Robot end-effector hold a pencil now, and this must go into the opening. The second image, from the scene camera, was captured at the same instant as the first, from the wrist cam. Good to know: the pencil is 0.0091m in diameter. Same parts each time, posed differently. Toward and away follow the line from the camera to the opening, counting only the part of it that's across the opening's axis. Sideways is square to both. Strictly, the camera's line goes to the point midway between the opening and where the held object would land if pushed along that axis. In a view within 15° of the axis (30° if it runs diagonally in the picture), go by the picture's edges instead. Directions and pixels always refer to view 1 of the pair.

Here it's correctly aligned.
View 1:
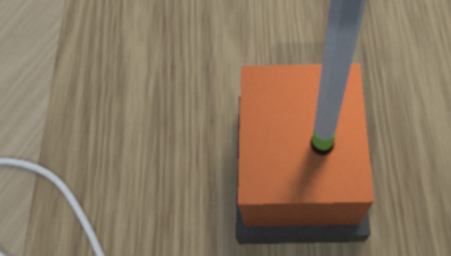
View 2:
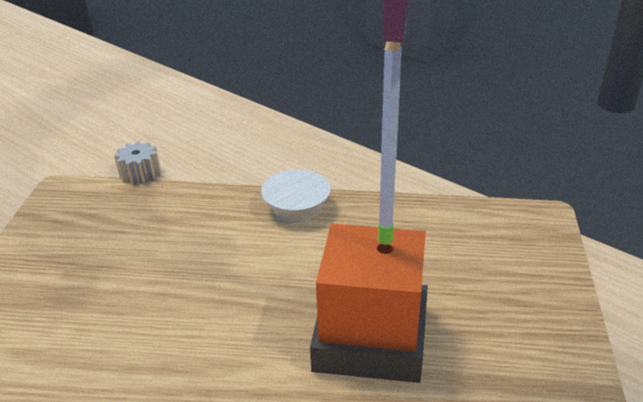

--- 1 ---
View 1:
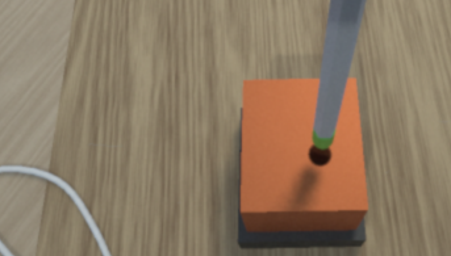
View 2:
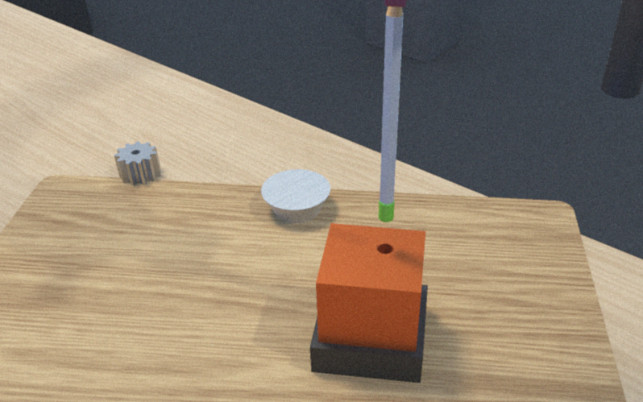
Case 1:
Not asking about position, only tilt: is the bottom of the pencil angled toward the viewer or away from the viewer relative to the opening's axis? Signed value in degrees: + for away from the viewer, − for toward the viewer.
0

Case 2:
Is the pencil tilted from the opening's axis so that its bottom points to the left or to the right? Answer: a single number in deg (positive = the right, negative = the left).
0

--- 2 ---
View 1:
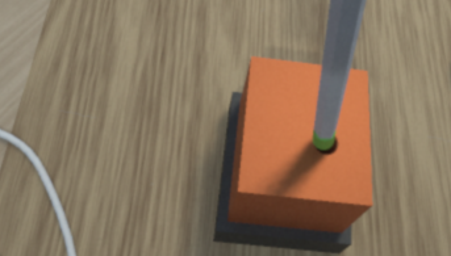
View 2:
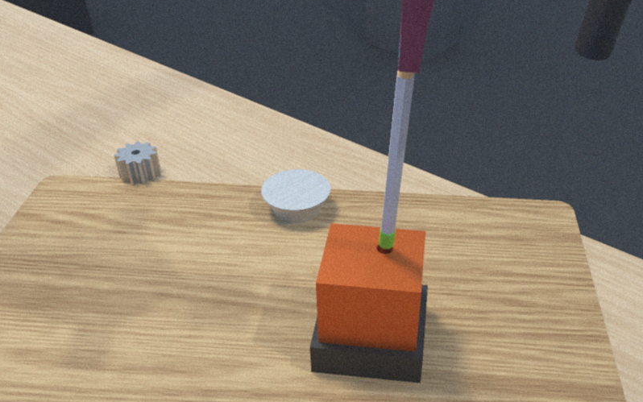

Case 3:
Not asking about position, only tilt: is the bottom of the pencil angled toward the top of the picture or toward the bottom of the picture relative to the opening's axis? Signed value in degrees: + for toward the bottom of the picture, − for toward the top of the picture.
-3

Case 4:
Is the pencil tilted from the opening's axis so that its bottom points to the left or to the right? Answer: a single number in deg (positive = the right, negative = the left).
9

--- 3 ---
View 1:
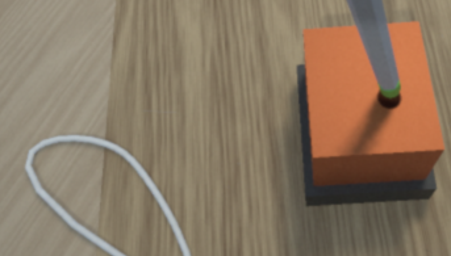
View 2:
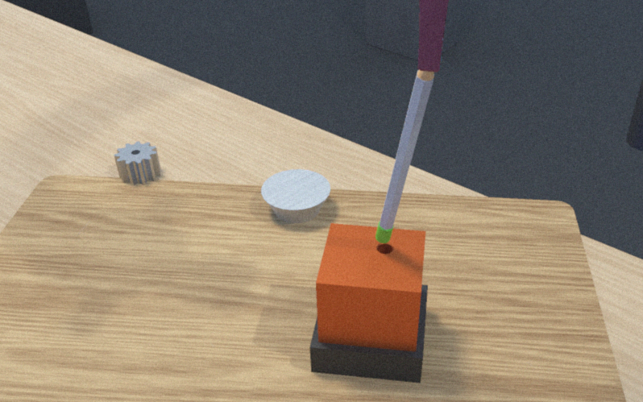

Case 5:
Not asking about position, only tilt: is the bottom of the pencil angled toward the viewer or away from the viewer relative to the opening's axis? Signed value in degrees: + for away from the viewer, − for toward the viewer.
12

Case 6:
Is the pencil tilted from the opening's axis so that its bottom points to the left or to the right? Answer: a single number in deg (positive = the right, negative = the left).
6

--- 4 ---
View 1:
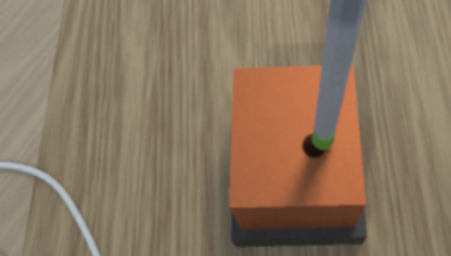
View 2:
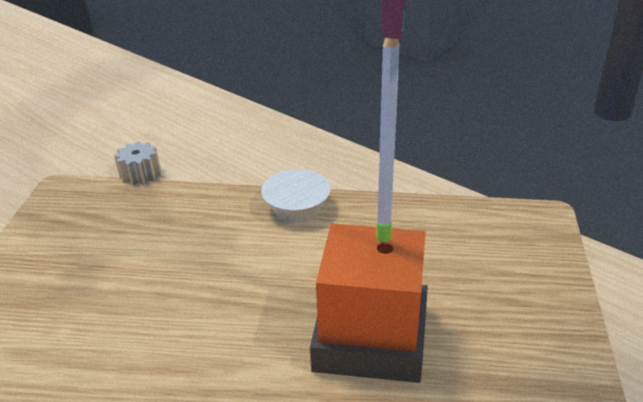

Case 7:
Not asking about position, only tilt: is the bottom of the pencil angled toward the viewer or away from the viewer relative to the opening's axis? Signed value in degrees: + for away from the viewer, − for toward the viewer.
0

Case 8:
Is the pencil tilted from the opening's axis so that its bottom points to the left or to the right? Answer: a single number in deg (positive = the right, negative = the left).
-1
